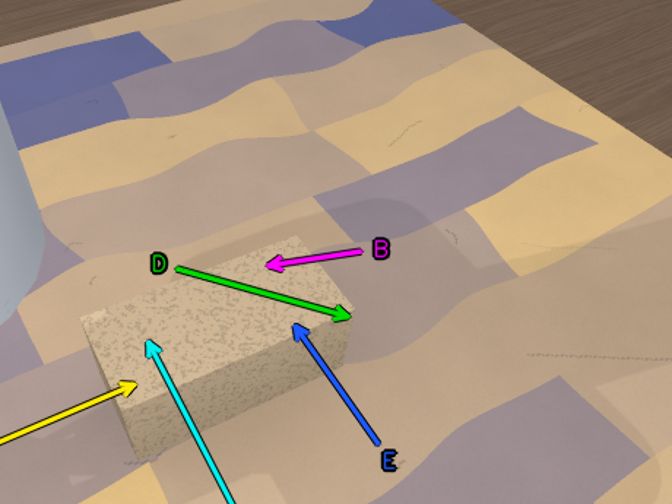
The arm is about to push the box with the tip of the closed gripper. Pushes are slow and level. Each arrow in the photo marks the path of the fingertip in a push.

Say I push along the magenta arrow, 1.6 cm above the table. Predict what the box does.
It slides, and turns counterclockwise by about 10° (seen from above).
